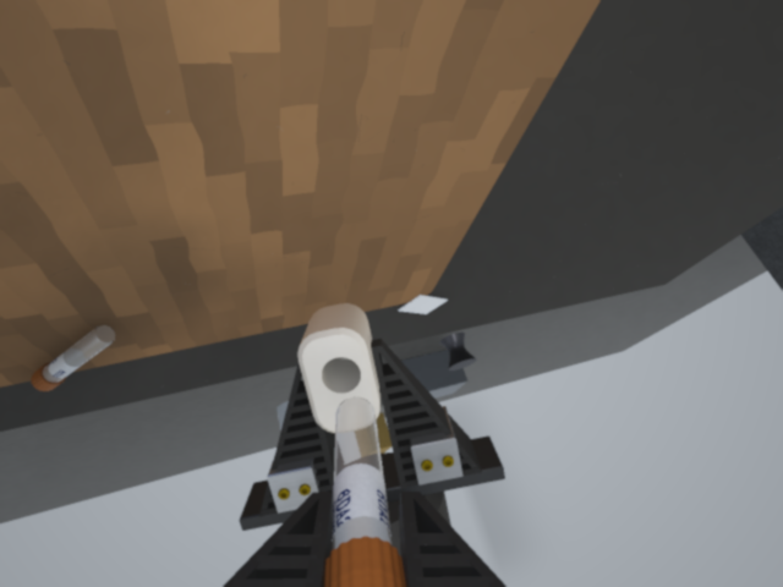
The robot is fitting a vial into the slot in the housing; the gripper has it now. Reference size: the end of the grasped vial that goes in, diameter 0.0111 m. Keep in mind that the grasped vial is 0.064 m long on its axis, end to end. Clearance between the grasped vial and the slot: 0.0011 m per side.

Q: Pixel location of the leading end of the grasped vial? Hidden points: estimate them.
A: (355, 412)

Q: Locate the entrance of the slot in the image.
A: (341, 375)

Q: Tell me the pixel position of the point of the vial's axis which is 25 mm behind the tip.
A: (358, 467)

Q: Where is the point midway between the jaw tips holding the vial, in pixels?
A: (366, 506)

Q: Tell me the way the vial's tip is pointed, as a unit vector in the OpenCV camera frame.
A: [-0.10, -0.25, 0.96]

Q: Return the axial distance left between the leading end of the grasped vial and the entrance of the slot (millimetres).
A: 25.2

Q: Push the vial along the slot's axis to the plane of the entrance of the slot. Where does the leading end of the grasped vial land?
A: (357, 374)

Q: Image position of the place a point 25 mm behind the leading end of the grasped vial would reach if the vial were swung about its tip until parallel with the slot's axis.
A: (351, 468)

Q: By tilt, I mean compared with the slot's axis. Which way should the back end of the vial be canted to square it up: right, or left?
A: It should be canted left.

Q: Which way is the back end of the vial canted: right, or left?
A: It's canted right.

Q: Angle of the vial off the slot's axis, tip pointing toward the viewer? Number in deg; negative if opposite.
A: -0.5

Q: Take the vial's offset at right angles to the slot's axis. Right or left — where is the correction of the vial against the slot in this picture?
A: Left

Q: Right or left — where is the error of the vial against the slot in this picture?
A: Right

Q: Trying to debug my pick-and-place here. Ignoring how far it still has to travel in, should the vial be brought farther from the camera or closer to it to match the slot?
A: Farther

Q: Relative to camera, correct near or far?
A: Far
